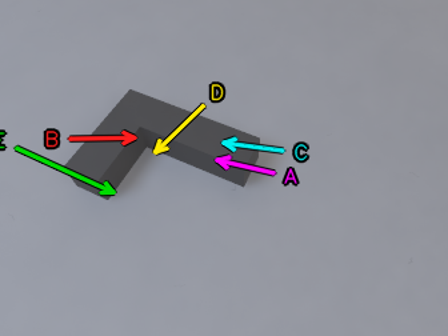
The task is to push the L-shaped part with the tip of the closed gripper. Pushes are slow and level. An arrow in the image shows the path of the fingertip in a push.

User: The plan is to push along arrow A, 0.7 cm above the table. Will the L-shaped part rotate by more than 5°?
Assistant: No
